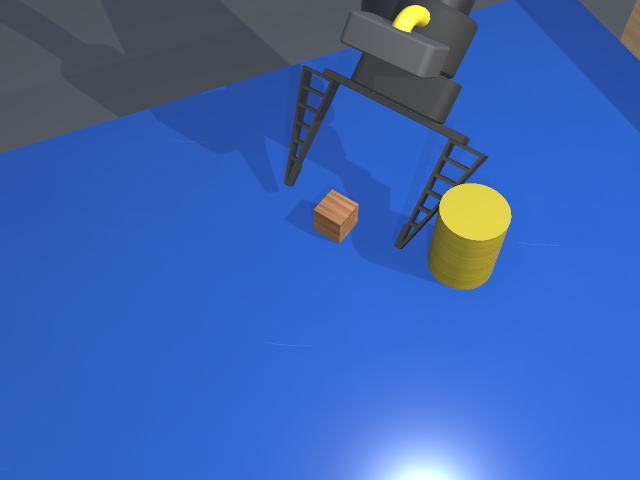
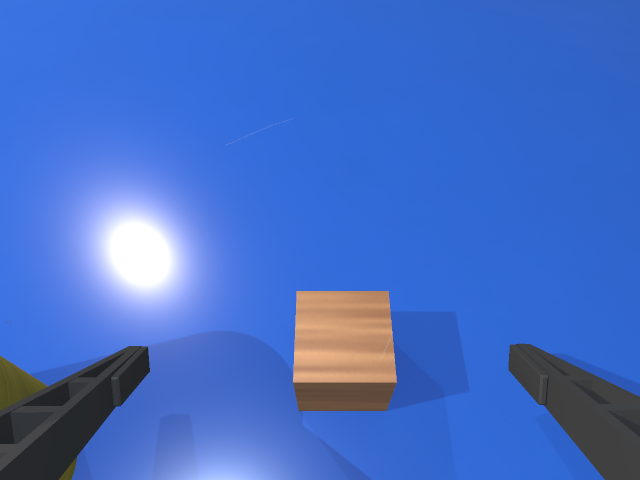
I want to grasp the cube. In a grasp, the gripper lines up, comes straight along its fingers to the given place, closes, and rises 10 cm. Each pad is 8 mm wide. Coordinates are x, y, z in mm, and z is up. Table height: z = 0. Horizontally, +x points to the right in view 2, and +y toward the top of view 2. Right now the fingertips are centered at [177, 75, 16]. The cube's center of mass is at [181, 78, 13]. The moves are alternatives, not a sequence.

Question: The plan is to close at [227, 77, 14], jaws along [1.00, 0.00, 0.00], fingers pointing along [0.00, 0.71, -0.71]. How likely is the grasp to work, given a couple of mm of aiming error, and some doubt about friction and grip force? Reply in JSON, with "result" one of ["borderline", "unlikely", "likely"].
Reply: {"result": "unlikely"}

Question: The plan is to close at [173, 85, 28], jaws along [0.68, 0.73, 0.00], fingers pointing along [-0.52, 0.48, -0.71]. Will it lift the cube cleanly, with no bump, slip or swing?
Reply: No

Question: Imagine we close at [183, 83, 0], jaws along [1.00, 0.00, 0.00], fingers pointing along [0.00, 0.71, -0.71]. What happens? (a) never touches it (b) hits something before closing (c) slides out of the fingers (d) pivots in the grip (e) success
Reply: b

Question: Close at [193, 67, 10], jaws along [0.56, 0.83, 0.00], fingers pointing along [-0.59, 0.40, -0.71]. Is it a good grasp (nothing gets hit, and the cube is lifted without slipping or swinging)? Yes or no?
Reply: No

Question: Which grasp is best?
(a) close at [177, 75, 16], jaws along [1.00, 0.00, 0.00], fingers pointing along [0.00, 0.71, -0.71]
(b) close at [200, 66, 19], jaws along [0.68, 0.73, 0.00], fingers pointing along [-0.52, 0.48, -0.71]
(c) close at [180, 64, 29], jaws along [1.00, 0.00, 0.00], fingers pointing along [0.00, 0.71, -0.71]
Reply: (a)
